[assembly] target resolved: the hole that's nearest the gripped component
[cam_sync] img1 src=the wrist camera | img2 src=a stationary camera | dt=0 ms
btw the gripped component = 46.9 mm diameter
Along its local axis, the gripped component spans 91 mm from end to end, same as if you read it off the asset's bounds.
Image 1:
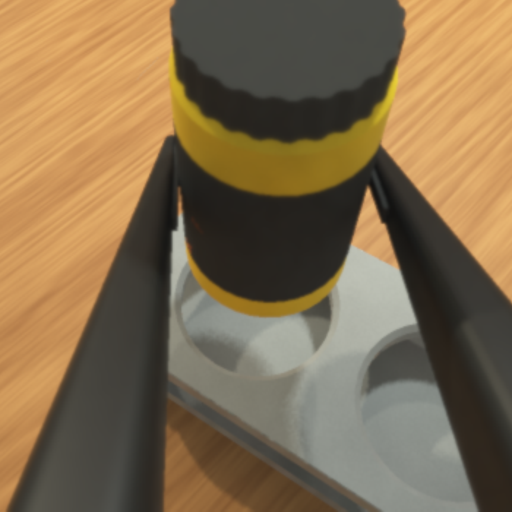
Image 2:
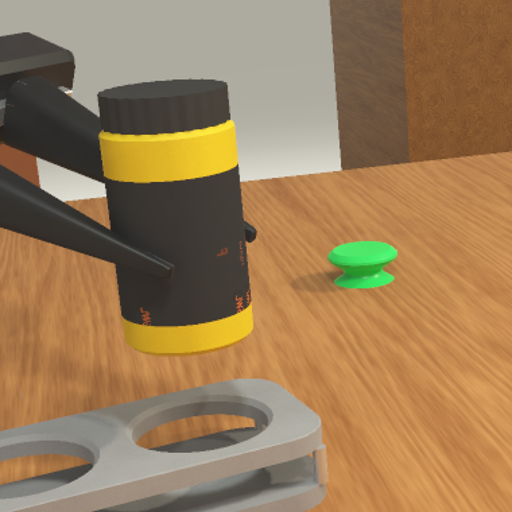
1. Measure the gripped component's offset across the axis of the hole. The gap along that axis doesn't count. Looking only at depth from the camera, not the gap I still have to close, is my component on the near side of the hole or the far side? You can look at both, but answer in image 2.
It's on the near side.
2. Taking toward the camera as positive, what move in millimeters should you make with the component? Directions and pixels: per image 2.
-1.4 mm
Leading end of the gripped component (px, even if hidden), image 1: [265, 245]
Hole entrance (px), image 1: [257, 298]
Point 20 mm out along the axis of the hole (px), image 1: [259, 270]
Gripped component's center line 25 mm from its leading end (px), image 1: [269, 199]
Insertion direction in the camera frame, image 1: [0.00, 0.59, 0.81]
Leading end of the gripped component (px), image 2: [189, 336]
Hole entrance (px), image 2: [199, 422]
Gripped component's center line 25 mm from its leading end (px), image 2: [182, 271]
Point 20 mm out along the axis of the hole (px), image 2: [194, 372]
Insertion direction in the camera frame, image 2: [0.06, 0.95, 0.32]
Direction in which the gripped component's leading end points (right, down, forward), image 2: [0.06, 0.95, 0.31]
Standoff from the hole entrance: 34.6 mm
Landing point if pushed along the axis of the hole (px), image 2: [199, 423]
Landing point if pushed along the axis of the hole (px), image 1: [260, 296]
